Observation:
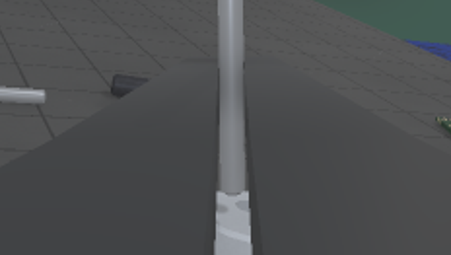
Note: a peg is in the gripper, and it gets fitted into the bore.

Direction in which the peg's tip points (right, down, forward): [0.01, 0.99, 0.17]
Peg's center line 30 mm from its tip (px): [230, 27]

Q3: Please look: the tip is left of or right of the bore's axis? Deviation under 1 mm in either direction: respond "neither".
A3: Left

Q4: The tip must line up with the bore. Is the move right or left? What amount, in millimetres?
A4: Right, 4 mm
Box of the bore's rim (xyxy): [235, 200, 266, 213]

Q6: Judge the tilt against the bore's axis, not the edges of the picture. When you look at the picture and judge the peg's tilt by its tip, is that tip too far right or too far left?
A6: The tip is too far right.

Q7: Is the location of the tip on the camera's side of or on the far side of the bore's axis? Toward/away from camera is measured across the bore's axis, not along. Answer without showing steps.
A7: Camera's side

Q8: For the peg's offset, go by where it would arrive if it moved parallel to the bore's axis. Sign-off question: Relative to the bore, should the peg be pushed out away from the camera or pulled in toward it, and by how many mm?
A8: Out away from the camera, 4 mm
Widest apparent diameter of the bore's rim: 31 px
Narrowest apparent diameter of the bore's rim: 11 px
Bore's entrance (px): [250, 206]
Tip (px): [232, 192]
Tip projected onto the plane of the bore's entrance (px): [229, 210]
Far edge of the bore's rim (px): [251, 201]
